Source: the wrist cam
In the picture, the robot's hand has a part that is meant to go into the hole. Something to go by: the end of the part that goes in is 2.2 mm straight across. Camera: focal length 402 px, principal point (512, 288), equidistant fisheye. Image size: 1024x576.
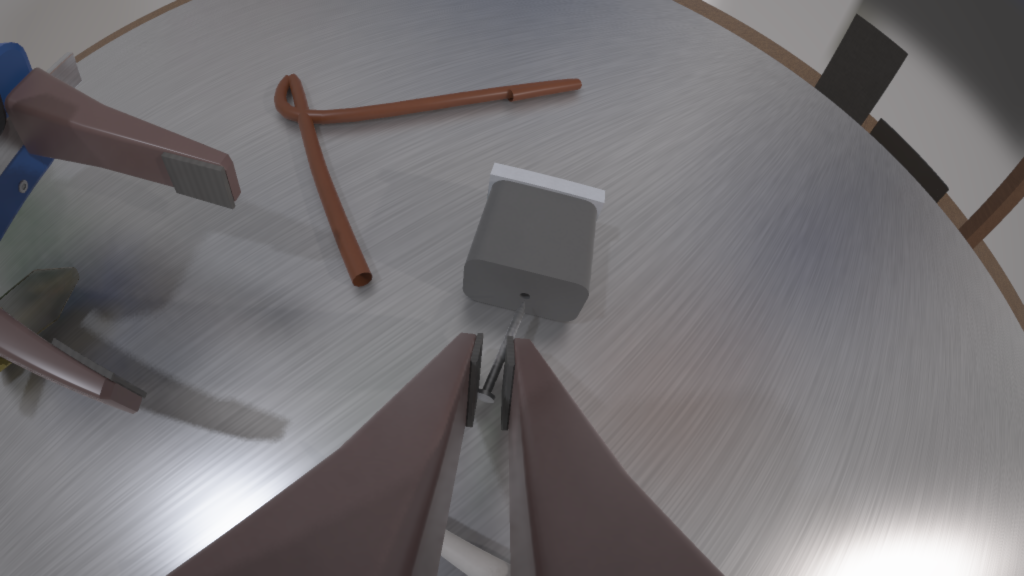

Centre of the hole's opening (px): (525, 296)
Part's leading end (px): (524, 301)
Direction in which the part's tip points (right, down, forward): [0.34, -0.75, 0.57]
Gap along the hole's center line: 2 mm
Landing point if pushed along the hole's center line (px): (525, 295)
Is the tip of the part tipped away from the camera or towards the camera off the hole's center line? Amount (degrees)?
Away, 2°
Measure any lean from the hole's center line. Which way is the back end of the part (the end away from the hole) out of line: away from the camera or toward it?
Toward it
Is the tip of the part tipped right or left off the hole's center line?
Right
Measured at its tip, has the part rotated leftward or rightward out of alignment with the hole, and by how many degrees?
Rightward, 9°
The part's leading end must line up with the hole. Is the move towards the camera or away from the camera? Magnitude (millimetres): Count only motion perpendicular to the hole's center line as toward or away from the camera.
0 mm
